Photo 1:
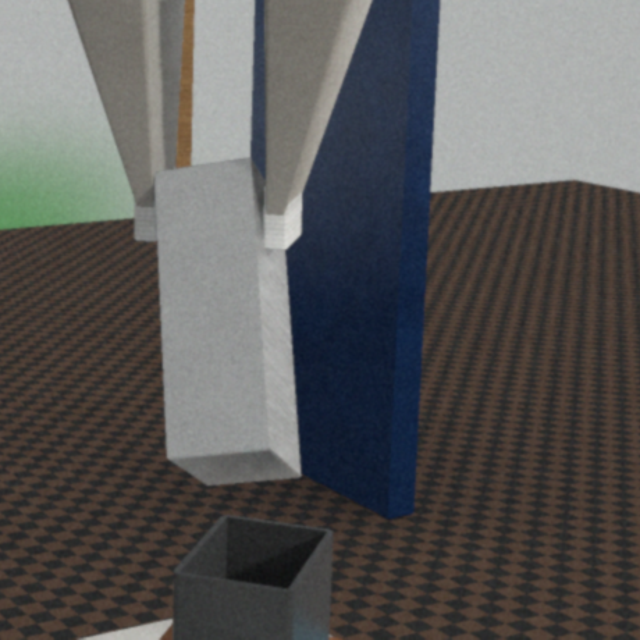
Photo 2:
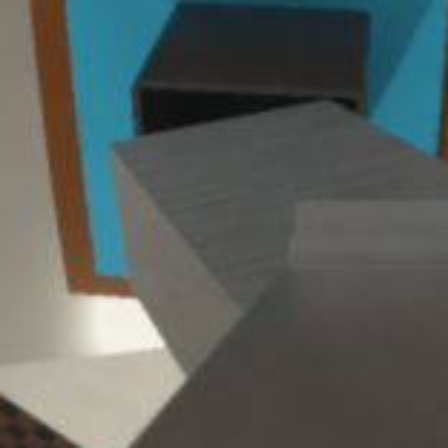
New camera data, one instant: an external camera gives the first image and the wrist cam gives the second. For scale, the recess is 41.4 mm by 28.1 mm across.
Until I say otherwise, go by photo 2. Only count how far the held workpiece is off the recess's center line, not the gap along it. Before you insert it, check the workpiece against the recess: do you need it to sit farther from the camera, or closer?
Farther
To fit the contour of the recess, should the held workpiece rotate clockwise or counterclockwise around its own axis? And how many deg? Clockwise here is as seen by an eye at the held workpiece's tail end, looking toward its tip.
clockwise, 4°
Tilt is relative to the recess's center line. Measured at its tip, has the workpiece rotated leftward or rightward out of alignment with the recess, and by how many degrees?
Leftward, 23°
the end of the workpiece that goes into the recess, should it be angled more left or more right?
right
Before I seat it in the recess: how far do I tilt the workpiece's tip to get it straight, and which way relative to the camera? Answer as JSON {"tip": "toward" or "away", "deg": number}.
{"tip": "toward", "deg": 21}
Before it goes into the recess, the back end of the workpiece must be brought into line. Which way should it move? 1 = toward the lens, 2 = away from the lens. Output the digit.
2
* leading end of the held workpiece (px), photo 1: (236, 468)
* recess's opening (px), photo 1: (256, 551)
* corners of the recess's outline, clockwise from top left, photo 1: (227, 517), (327, 531), (288, 589), (179, 571)
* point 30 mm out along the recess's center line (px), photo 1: (259, 441)
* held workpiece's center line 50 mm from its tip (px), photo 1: (225, 285)
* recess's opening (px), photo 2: (247, 157)
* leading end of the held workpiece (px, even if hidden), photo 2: (229, 192)
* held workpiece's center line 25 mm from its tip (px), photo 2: (283, 243)
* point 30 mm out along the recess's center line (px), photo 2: (224, 248)
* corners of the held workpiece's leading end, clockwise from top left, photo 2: (109, 144), (326, 101), (336, 234), (132, 284)
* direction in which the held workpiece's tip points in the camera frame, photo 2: [-0.48, -0.21, 0.85]
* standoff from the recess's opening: 22 mm
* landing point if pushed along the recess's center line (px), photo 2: (246, 131)
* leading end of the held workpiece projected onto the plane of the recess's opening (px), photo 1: (234, 547)
